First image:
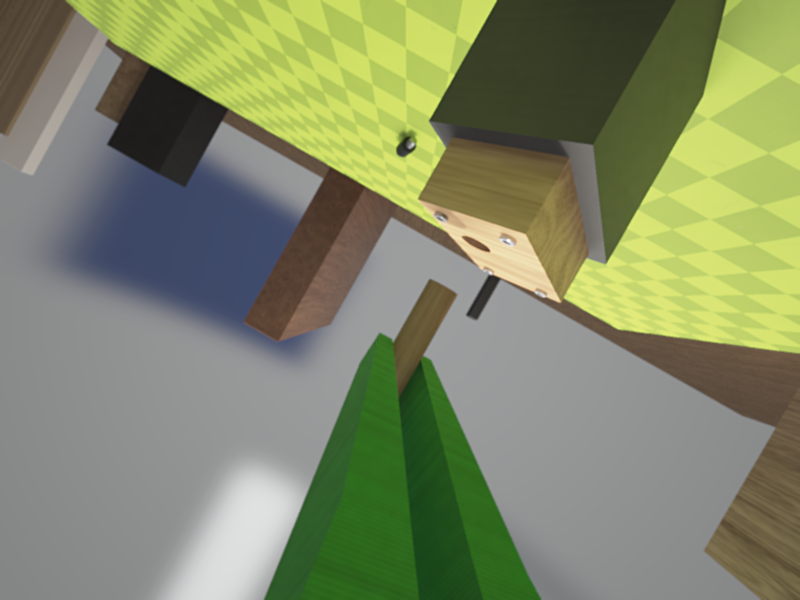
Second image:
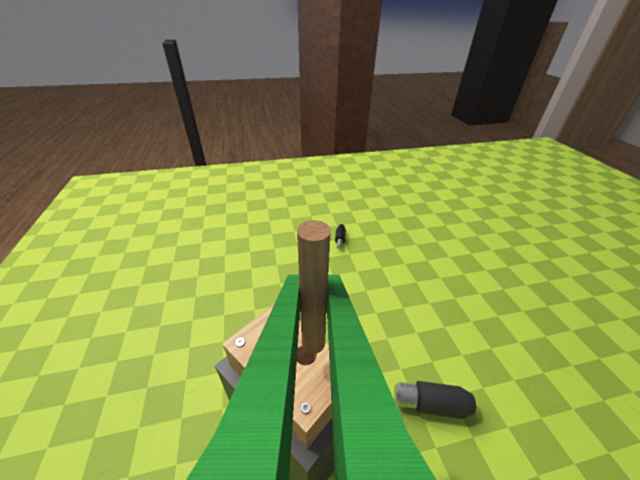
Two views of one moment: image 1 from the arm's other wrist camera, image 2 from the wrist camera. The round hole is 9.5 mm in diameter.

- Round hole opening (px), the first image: (475, 243)
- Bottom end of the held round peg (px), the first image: (443, 286)
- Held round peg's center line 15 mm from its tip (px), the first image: (416, 334)
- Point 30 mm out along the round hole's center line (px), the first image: (424, 334)
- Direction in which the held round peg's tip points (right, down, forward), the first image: [0.49, -0.87, -0.01]
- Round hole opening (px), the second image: (305, 354)
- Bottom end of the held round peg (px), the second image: (313, 343)
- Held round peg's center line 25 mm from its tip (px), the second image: (313, 301)
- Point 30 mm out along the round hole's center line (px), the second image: (304, 311)
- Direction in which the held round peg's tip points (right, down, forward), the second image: [-0.02, 0.77, 0.64]
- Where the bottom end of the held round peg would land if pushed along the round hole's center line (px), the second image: (313, 363)
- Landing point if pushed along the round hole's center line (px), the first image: (471, 237)
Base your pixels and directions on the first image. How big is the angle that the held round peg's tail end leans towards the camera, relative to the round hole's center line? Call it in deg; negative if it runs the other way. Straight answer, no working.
0
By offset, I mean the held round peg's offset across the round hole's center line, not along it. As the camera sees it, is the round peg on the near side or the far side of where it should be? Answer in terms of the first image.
the near side
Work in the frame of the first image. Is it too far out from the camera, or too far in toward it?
Too far in toward the camera, 4.8 mm.
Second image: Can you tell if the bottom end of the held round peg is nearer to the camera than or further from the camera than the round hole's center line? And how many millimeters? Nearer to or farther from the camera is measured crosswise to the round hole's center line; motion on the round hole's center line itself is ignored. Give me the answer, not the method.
4.1 mm nearer
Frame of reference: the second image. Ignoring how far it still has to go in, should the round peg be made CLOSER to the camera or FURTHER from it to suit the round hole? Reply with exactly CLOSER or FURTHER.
FURTHER
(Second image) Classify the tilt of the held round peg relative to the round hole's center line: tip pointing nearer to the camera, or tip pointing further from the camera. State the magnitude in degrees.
0°
